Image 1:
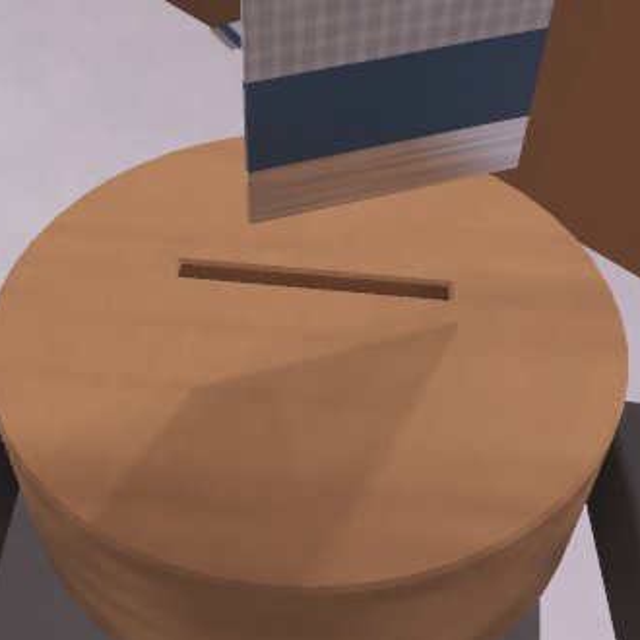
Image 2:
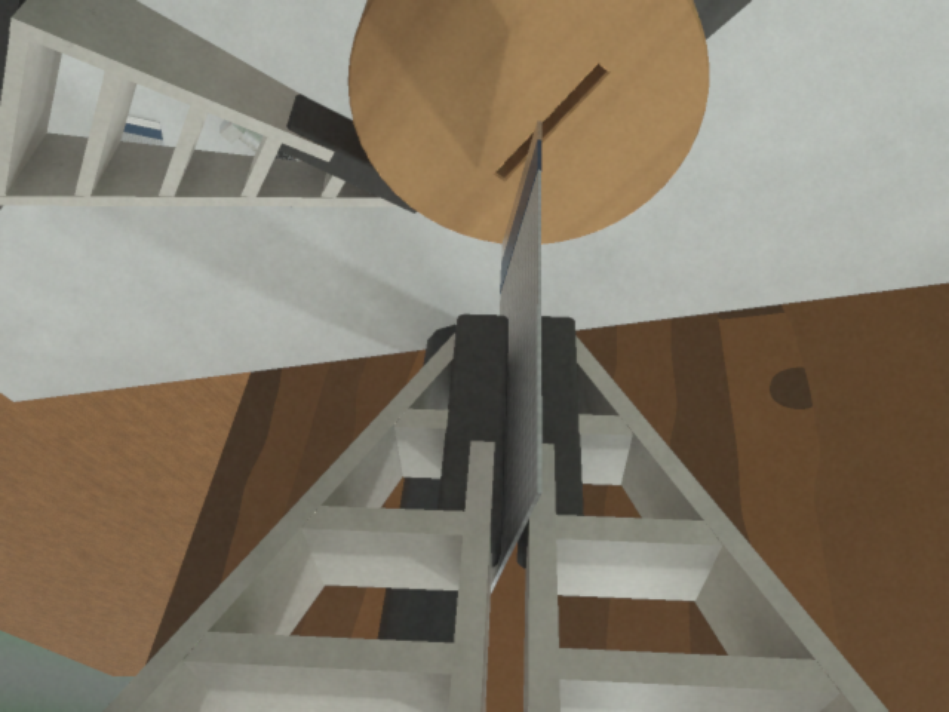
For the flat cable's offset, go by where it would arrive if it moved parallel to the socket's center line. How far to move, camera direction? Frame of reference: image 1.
0.8 mm away from the camera.
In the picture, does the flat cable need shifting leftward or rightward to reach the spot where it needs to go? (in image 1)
It needs shifting leftward.
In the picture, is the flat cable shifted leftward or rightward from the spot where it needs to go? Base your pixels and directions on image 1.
It's shifted rightward.
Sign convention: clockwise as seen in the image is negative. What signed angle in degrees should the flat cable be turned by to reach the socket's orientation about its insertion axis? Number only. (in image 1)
-26
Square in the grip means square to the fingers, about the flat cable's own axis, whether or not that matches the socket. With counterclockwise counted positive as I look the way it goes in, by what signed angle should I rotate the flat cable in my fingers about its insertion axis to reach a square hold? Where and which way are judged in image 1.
12°
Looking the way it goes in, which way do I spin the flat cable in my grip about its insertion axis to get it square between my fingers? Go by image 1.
Counterclockwise
